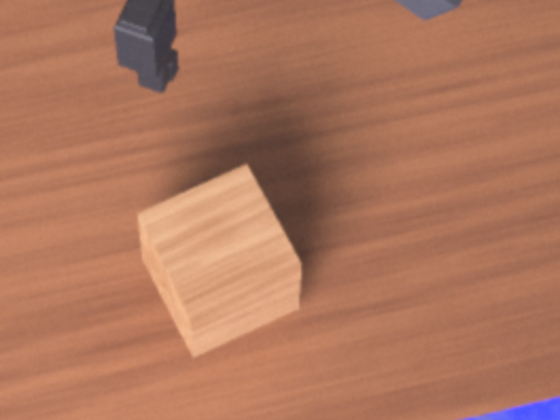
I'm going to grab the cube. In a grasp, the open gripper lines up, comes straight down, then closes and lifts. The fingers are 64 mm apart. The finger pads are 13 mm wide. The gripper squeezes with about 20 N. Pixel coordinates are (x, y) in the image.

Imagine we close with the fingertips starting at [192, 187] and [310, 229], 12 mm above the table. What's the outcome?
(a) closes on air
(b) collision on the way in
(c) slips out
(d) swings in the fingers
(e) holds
c
